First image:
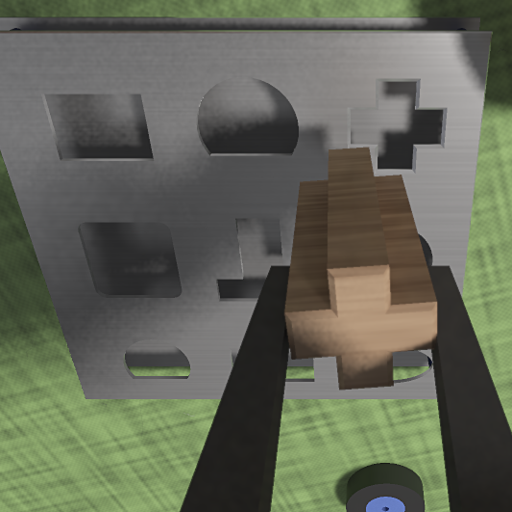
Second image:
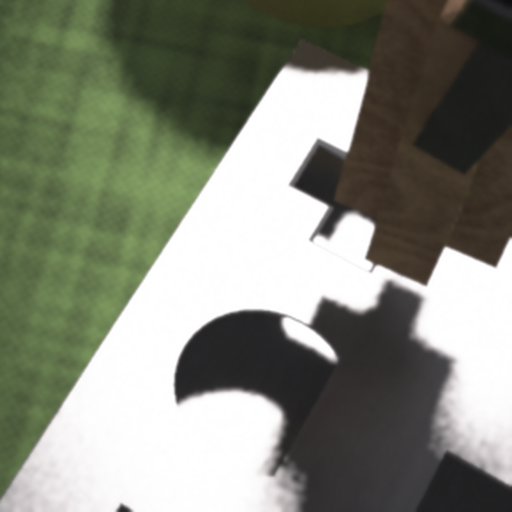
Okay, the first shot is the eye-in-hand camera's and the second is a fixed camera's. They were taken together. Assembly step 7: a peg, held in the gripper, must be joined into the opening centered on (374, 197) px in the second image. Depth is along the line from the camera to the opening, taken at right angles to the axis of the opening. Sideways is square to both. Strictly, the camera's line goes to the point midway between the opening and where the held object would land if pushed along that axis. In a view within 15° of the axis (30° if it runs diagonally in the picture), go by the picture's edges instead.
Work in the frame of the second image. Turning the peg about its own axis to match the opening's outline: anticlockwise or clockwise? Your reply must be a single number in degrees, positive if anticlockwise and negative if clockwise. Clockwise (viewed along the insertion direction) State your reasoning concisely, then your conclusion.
Across its tip, its midline runs from x=351, y=183 to x=499, y=245
Matched to the opening, that would run from x=353, y=180 to x=497, y=248
So it's rolled about 3° anticlockwise
Answer: -3

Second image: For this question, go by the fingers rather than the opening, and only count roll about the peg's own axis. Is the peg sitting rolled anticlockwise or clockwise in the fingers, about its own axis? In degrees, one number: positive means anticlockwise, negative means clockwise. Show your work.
Across its tip, its midline runs from x=351, y=183 to x=499, y=245
Square in the fingers, that would run from x=353, y=180 to x=497, y=248
So it's rolled about 3° anticlockwise
Answer: 3

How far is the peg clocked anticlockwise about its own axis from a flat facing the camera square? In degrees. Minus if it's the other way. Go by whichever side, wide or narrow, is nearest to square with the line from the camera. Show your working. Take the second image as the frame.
Across its tip, its midline runs from x=351, y=183 to x=499, y=245
Square to the camera, that would run from x=349, y=187 to x=501, y=240
So it's rolled about 4° clockwise
Answer: -4

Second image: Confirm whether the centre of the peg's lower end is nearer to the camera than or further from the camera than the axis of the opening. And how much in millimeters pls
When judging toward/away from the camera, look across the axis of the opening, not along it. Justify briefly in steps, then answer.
The second image: tip at x=424, y=213, opening at x=374, y=197
The first image: tip at x=351, y=194, opening at x=396, y=128
Let g be the gap along the axis, d the offset away from the second image's camera, and s the offset to the right in the second image
s ≈ 8.9 mm
In the second image it looks 0.4 mm out along the axis: 0.52 g + 0.85 d - 0.03 s = 0.4
In the first image it looks -15.0 mm across the axis (right is positive): 1.0 d - 0.08 s = -15.0
Solving: g = 24.6 mm, d = -14.3 mm
Answer: nearer, 14.3 mm

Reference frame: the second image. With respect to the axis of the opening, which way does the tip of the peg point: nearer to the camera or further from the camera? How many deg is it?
nearer, 3 deg

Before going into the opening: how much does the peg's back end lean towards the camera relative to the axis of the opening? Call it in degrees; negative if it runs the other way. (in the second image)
-3

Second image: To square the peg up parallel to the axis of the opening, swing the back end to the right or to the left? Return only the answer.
right
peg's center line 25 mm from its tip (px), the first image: x=355, y=235
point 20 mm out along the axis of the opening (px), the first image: x=400, y=153
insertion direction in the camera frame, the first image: [0.00, -0.54, 0.84]
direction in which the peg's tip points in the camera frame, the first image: [-0.04, -0.49, 0.87]
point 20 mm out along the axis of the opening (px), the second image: x=395, y=143
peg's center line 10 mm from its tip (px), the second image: x=435, y=181
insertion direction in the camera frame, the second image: [0.06, 0.55, 0.84]
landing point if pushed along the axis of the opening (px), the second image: x=394, y=278
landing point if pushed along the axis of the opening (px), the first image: x=352, y=159
